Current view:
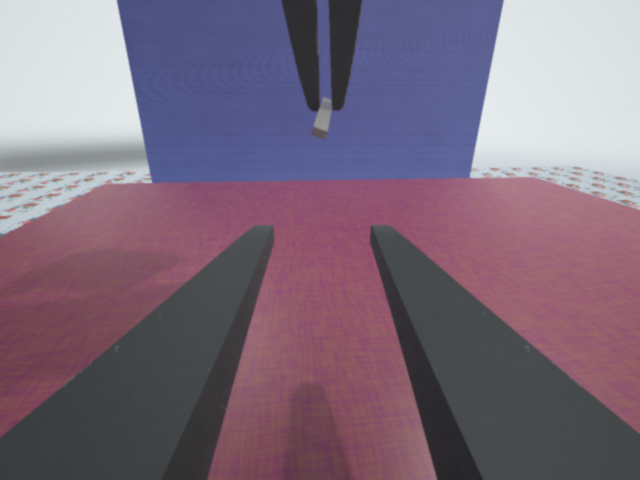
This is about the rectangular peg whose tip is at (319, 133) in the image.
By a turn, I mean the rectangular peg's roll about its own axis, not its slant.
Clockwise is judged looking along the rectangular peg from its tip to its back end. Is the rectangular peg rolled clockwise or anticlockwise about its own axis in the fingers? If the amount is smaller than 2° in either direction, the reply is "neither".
Clockwise
